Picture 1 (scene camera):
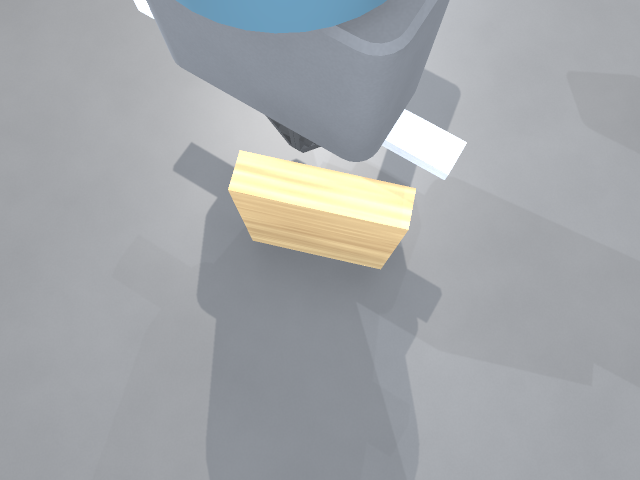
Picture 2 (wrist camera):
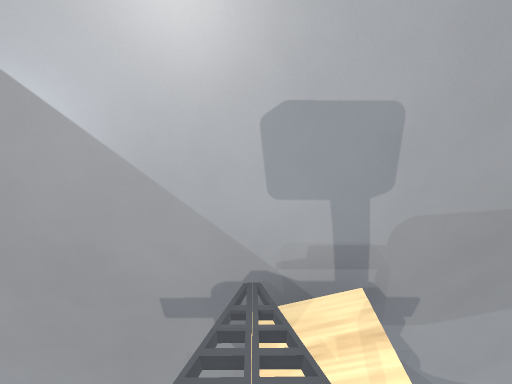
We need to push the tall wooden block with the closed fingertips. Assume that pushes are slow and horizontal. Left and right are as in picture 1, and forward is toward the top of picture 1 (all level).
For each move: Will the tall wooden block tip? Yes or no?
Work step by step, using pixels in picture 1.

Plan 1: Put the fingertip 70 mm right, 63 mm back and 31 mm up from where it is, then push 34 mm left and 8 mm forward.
Center of mass: (320, 218)
Path: (473, 257) to (386, 238)
The push is 42 mm up, and the edge of the base is 32 mm past the center of mass.
Tipping takes table friction over about 0.8, and most tables have less.
Answer: No
